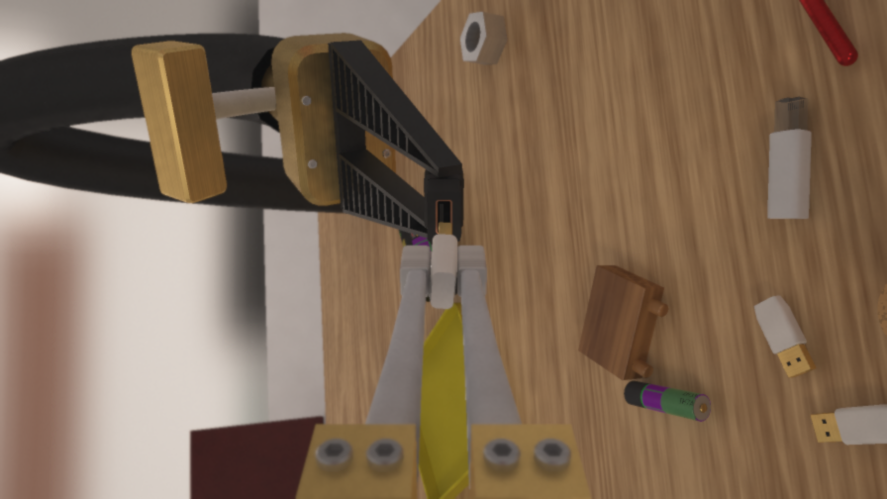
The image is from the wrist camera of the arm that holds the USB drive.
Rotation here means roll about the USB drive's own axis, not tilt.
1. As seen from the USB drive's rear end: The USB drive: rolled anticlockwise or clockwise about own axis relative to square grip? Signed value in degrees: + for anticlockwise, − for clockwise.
-4
